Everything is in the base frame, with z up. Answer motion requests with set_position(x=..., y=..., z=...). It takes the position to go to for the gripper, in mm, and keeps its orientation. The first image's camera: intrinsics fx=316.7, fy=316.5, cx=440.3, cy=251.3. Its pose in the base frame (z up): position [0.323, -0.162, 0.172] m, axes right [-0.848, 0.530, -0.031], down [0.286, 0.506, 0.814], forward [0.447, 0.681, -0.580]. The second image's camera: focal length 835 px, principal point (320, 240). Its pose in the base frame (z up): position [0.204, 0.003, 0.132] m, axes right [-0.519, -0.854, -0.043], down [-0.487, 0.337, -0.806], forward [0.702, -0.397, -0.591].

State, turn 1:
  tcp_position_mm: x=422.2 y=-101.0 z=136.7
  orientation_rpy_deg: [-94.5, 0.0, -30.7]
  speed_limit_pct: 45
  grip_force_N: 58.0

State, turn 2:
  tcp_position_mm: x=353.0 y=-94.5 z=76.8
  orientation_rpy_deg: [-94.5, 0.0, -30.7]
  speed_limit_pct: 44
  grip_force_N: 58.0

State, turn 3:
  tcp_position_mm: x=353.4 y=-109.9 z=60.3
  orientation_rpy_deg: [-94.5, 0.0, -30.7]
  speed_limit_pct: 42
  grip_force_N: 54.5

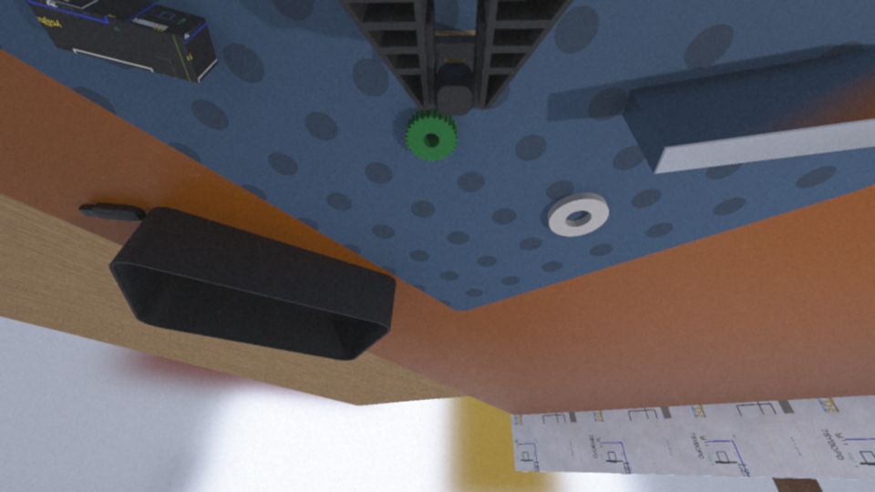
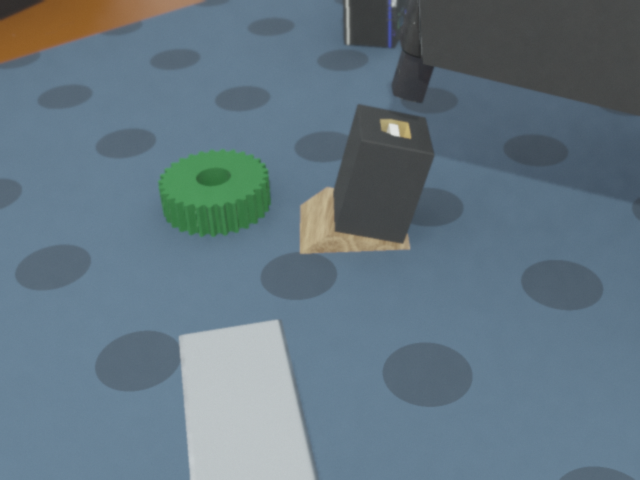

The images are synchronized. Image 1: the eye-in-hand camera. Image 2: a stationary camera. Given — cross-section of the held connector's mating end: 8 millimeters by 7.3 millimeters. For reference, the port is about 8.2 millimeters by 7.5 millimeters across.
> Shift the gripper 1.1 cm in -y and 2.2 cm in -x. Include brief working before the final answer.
Now at x=353.4 y=-109.9 z=60.3
Move by x=-22.0 y=-11.0 z=0.0
x: 353.4 - 22.0 = 331.4
y: -109.9 - 11.0 = -120.9
z: 60.3 + 0.0 = 60.3
Answer: set_position(x=331.4, y=-120.9, z=60.3)
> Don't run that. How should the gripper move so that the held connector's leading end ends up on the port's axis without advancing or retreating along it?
set_position(x=353.4, y=-109.9, z=60.3)
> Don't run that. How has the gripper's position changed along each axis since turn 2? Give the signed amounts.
x=0.4 y=-15.4 z=-16.5
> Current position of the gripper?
x=353.4 y=-109.9 z=60.3
